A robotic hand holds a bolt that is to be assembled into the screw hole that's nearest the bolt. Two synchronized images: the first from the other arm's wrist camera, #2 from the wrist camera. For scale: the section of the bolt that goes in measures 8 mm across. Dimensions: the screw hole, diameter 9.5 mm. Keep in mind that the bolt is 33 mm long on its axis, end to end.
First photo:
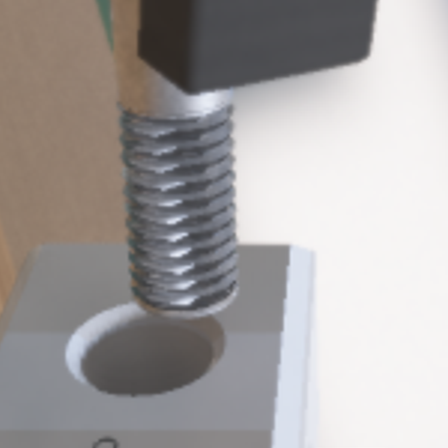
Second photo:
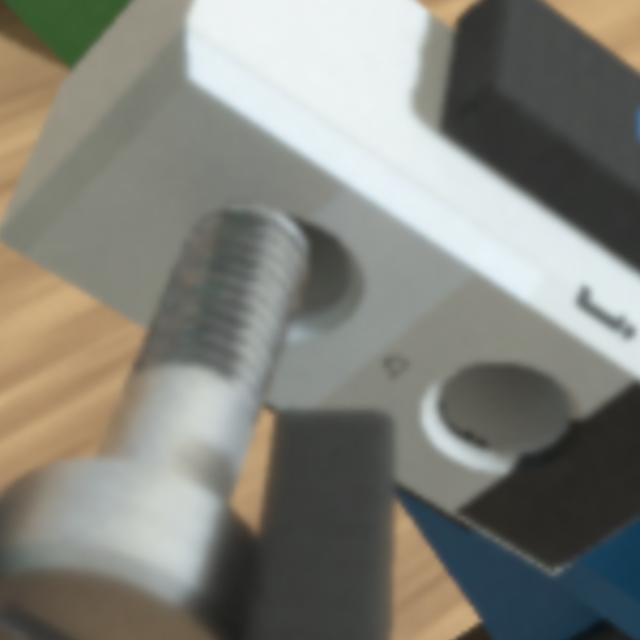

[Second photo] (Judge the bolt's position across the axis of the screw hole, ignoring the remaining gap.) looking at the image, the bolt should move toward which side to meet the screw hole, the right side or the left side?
the right side
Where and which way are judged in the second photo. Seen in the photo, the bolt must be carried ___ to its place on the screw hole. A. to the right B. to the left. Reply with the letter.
A
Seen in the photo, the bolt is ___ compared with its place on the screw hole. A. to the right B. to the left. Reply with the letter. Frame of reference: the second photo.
B
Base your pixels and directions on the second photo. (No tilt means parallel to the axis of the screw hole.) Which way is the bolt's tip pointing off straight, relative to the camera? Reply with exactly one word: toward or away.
away
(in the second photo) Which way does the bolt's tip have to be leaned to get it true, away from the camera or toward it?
Toward
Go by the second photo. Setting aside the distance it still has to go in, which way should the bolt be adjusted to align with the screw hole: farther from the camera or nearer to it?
Farther
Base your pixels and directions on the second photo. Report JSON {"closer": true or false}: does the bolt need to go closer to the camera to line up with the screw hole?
{"closer": false}
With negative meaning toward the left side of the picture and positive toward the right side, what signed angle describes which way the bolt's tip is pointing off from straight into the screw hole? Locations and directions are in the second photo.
+4°
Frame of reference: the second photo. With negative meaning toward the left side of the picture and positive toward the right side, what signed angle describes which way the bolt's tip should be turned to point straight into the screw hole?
-4°
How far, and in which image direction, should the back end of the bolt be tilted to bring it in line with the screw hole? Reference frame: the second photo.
4° to the right
